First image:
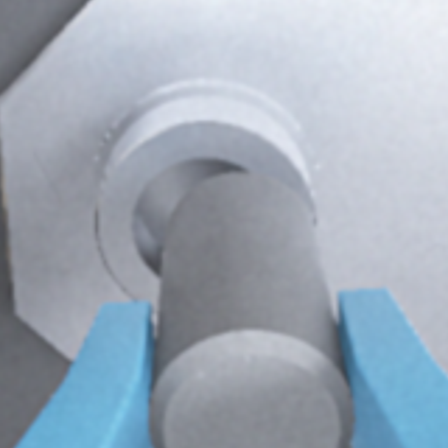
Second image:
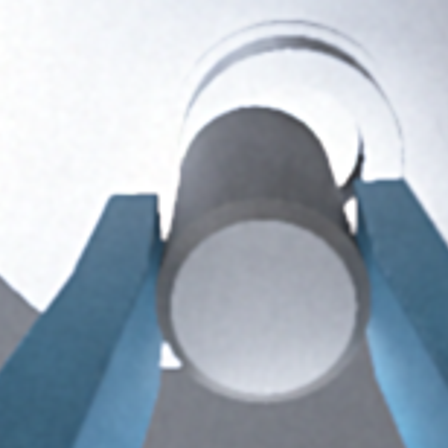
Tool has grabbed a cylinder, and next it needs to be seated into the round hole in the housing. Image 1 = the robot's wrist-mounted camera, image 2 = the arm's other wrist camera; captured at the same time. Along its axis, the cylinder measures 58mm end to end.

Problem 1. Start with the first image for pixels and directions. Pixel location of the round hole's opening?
(205, 227)

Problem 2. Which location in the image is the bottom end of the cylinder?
(240, 238)

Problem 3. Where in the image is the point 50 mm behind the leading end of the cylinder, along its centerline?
(249, 397)

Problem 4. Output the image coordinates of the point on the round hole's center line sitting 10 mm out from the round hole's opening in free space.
(204, 250)

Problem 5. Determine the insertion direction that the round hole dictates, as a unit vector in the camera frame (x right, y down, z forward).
[0.03, -0.40, 0.92]

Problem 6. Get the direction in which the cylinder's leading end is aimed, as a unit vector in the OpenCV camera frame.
[0.03, -0.40, 0.92]

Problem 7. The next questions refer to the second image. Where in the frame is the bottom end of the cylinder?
(255, 176)

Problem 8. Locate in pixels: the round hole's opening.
(290, 160)

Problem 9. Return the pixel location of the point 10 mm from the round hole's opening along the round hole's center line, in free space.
(292, 175)

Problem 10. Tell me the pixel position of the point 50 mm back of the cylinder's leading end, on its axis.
(261, 285)

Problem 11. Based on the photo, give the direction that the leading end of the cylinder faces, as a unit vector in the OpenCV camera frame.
[0.04, -0.22, 0.97]

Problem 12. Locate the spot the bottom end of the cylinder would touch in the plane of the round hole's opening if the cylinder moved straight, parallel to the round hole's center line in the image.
(254, 165)

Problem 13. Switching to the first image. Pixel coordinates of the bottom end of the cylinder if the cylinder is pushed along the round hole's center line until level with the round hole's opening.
(239, 222)

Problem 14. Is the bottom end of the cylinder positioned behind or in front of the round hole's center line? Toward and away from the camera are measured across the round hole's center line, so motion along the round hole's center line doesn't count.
in front

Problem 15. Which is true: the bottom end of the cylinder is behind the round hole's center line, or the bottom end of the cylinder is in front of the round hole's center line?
in front
